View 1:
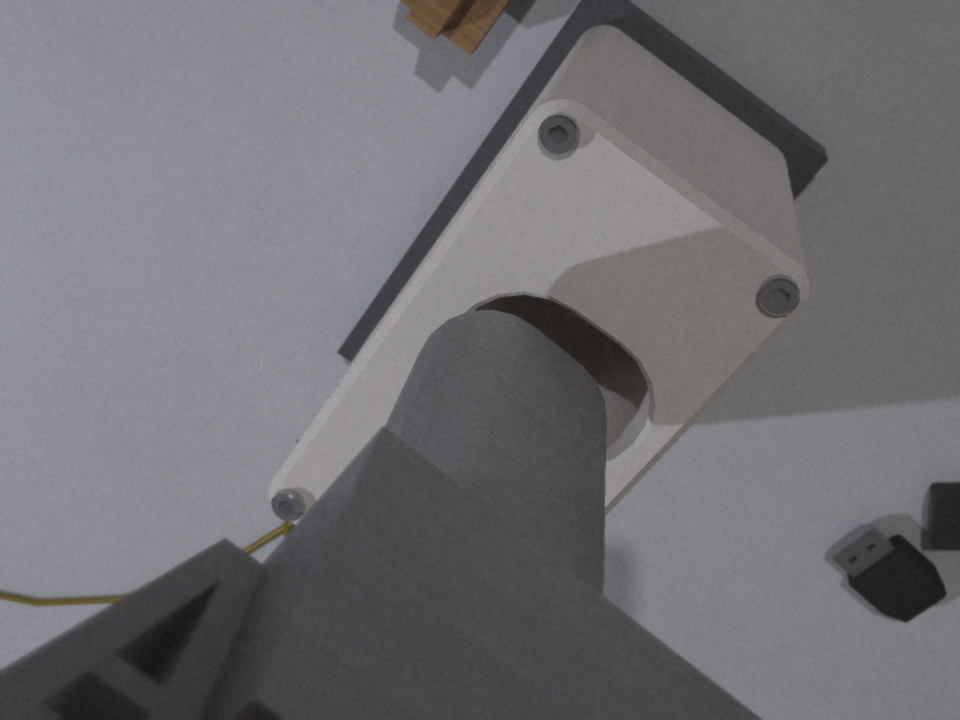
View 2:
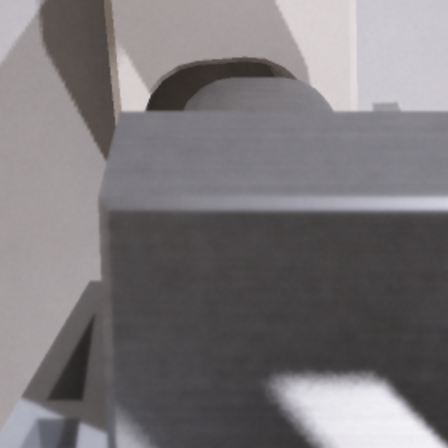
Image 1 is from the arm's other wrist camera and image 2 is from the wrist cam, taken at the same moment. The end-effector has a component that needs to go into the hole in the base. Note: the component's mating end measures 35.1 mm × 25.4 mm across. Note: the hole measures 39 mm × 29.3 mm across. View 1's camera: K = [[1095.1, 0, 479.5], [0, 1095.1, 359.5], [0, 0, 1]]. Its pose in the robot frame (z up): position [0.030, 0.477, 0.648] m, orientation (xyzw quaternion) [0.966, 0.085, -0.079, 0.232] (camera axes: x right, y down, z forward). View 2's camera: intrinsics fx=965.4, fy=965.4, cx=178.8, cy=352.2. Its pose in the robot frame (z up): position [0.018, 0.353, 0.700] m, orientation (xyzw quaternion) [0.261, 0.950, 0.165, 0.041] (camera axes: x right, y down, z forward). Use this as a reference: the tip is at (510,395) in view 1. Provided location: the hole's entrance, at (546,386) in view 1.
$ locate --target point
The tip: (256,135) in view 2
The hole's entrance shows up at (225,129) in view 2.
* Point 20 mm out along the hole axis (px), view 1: (530,441)
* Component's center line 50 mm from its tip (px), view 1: (477,545)
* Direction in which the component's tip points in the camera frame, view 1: [0.11, -0.36, 0.93]
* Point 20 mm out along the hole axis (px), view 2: (230,139)
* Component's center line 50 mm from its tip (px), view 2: (276,204)
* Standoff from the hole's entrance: 11 mm
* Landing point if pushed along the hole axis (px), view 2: (251,129)
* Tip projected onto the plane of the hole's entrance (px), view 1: (521,366)
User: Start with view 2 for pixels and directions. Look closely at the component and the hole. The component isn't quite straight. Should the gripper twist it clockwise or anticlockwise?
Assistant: anticlockwise
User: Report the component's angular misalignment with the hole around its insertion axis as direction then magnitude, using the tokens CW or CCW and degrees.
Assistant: CW 4
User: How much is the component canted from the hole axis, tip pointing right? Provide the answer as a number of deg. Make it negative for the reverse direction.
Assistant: 0
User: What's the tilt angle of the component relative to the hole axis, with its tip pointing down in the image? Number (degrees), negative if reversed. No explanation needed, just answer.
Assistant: -7
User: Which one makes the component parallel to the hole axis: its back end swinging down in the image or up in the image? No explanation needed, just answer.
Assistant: Up
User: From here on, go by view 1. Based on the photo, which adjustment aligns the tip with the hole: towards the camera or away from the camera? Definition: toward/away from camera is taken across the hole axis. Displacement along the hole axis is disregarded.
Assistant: Away
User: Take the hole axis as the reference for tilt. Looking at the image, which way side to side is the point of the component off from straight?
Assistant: Left
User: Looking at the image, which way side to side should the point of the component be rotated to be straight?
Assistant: Right
